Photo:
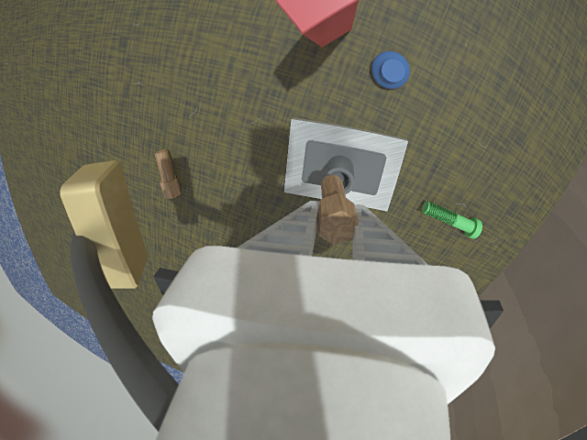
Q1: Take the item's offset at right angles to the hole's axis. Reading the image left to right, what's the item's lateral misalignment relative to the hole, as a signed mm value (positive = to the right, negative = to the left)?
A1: -4.6 mm
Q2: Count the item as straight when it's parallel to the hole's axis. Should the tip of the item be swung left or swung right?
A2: It should be swung right.
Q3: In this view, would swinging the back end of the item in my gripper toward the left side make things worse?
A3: No
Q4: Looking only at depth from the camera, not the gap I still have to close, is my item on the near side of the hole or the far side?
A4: It's on the near side.
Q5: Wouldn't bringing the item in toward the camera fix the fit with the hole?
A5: No
